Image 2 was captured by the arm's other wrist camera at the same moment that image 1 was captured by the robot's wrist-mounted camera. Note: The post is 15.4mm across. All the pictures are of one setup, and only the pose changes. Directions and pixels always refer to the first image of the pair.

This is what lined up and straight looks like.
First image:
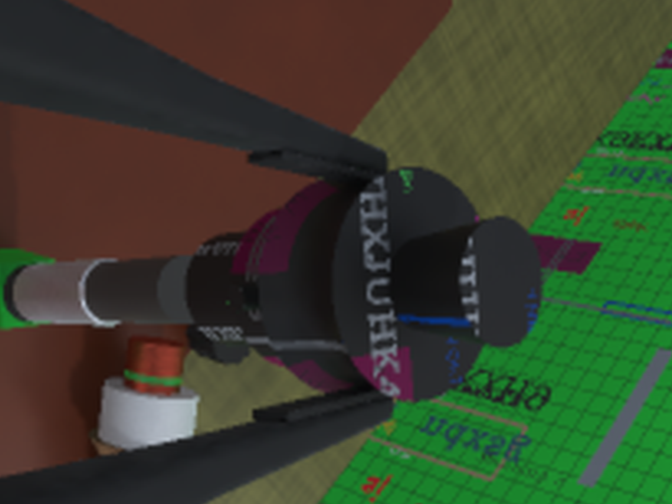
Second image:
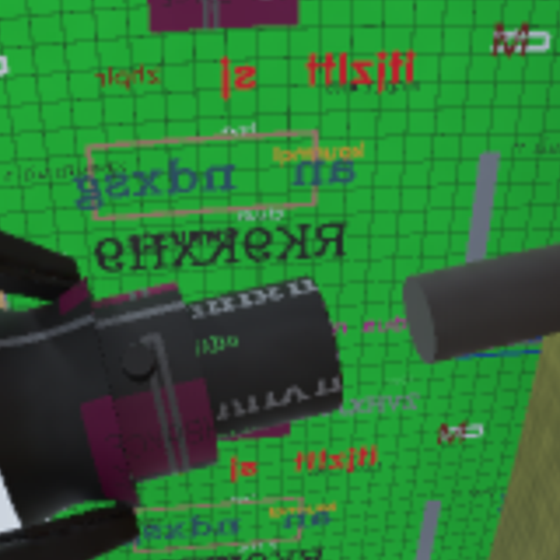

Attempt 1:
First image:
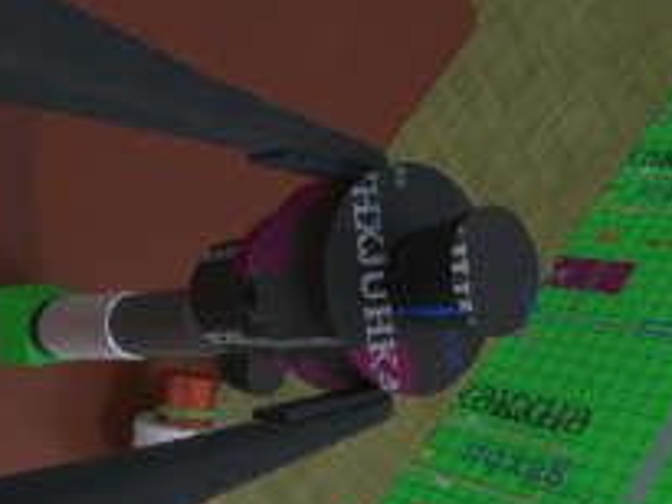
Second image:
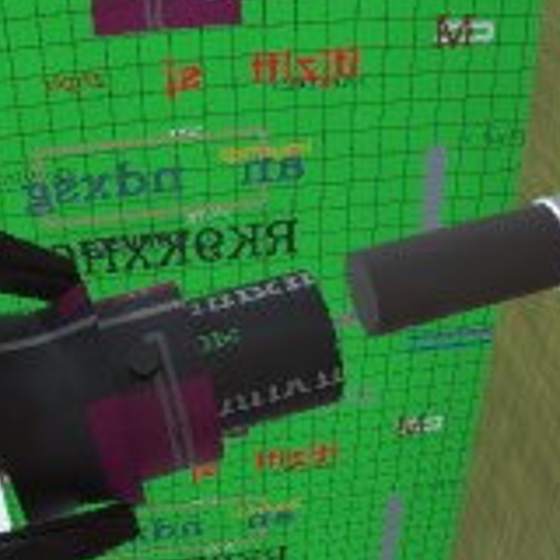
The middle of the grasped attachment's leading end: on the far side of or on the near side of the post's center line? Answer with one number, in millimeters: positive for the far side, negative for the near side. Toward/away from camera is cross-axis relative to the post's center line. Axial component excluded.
0

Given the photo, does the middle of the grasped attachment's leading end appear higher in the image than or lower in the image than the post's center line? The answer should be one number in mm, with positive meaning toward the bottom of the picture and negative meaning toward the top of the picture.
-5

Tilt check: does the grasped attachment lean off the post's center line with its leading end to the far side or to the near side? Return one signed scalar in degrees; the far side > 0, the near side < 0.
0

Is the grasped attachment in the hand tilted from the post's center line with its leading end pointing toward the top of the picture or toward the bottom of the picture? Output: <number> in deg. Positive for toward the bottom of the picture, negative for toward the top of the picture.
0

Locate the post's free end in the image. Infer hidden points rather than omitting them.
(213, 320)
